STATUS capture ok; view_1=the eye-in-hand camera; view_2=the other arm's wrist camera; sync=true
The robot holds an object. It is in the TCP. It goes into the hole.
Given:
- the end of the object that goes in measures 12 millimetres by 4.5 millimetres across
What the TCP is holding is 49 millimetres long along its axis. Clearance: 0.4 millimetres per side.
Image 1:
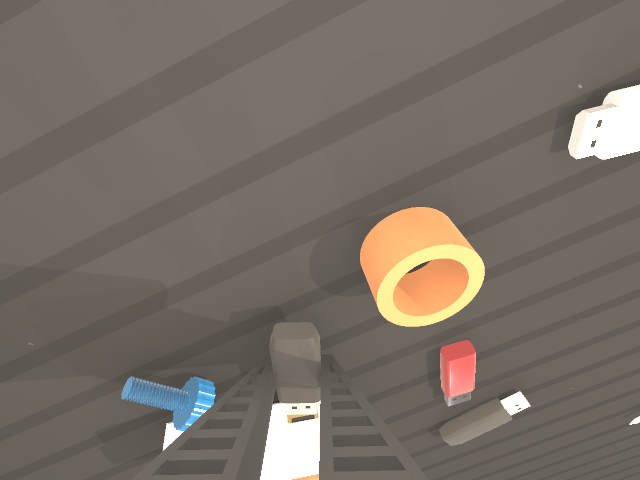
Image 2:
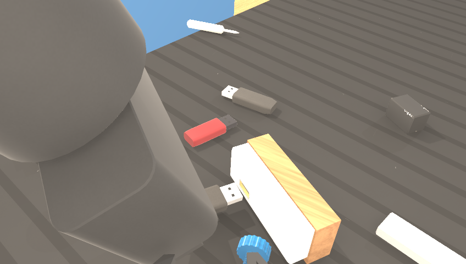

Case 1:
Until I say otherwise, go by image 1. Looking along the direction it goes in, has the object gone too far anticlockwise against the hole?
No
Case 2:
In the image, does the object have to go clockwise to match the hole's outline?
No.
